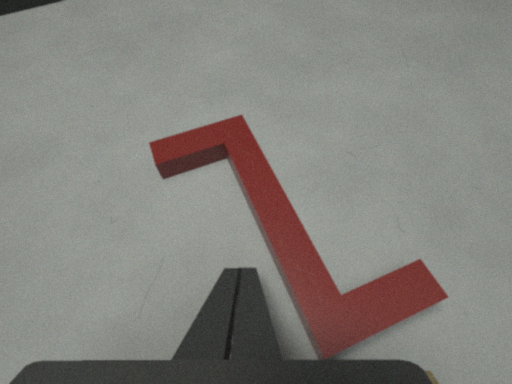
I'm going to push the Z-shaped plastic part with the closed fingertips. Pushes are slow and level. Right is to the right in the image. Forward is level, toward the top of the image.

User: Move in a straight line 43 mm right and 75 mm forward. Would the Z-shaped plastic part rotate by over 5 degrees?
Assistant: Yes
